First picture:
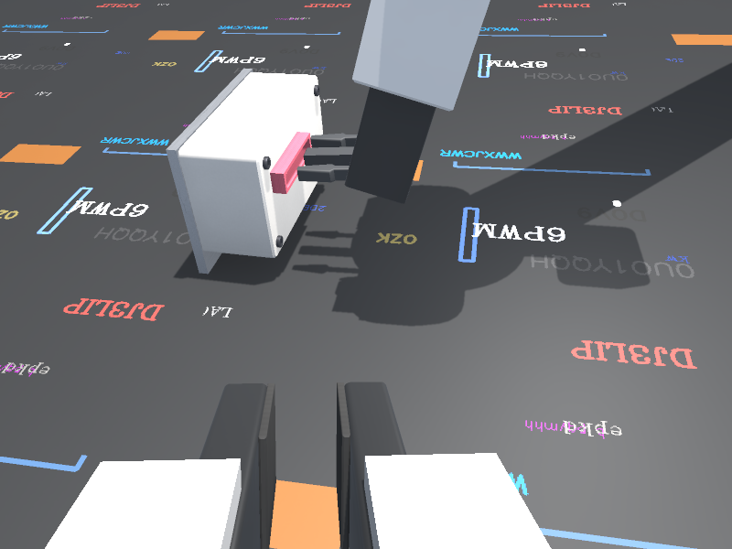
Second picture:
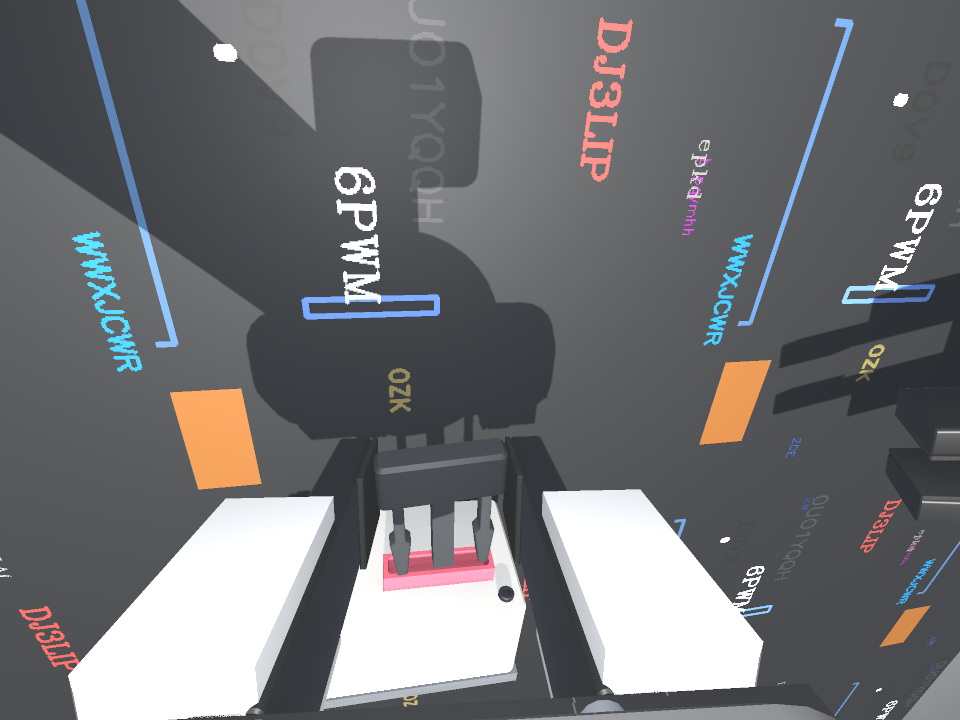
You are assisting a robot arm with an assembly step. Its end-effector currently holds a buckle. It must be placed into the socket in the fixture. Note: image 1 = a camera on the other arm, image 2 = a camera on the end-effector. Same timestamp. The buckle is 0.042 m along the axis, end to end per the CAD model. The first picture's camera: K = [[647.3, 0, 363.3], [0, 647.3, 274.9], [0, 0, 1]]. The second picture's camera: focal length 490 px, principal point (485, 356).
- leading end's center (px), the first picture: (305, 157)
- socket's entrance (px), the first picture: (298, 162)
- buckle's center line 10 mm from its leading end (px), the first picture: (331, 157)
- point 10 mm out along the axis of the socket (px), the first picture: (323, 163)
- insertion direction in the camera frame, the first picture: [-0.97, -0.10, 0.21]
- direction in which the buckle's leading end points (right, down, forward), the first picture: [-0.98, -0.02, 0.18]
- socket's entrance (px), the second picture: (439, 561)
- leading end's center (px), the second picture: (442, 560)
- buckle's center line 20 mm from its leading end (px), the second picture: (442, 513)
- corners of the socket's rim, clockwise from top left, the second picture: (387, 557), (486, 548), (489, 564), (388, 574)
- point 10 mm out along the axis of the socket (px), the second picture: (441, 537)
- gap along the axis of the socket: 3.2 mm
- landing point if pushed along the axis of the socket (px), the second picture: (441, 568)
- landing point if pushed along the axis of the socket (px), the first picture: (297, 156)
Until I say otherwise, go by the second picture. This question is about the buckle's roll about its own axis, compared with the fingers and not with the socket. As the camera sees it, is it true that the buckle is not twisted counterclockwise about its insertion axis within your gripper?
No
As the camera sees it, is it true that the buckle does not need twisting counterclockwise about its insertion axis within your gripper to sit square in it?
Yes
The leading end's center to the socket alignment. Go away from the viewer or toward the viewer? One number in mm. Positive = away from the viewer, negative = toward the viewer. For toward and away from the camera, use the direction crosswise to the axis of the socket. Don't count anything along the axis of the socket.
+2.4
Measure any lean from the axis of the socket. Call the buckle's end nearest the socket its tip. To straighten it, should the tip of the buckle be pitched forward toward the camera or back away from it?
The tip should be pitched forward toward the camera.
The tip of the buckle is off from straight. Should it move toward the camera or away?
toward
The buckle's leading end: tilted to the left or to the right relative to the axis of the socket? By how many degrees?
right, 4 deg
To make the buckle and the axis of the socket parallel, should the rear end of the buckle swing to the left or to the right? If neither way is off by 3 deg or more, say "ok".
right
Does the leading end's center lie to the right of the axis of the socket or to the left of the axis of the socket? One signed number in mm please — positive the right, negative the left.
+1.0
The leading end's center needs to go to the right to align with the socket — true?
no
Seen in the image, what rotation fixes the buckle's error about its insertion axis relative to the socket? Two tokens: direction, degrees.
clockwise 2
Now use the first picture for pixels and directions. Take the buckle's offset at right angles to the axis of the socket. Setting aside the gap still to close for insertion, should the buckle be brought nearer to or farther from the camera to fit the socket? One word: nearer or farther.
farther
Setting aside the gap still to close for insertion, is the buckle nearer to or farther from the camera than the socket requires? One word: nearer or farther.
nearer
